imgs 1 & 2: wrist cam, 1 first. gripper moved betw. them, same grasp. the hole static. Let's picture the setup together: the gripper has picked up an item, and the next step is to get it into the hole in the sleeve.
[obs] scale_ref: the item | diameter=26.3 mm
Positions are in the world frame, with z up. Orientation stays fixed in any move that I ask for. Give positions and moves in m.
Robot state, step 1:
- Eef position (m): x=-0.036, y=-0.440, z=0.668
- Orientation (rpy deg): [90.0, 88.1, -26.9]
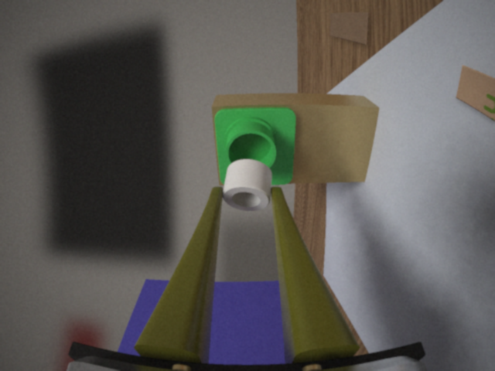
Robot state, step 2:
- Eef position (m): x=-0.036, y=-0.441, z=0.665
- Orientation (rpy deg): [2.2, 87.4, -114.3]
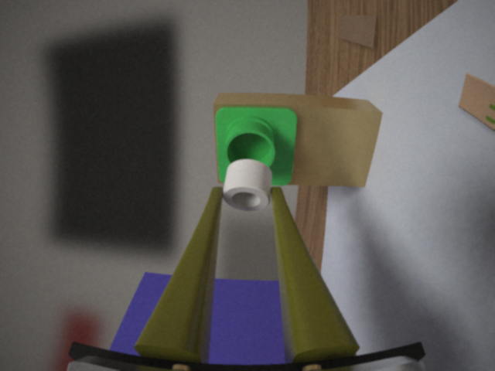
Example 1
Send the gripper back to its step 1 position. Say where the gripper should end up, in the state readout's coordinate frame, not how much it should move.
x=-0.036, y=-0.440, z=0.668
